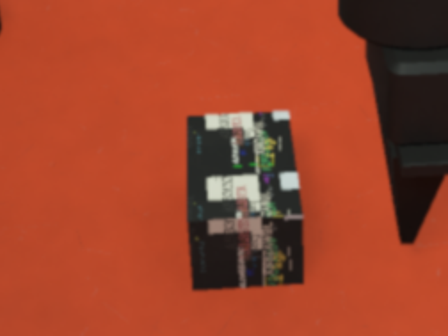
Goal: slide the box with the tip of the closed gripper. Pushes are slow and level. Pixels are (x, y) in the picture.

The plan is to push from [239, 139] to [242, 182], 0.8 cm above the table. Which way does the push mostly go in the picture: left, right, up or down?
down

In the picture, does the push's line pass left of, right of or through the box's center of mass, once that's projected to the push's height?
Through it

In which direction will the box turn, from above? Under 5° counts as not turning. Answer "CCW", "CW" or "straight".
straight
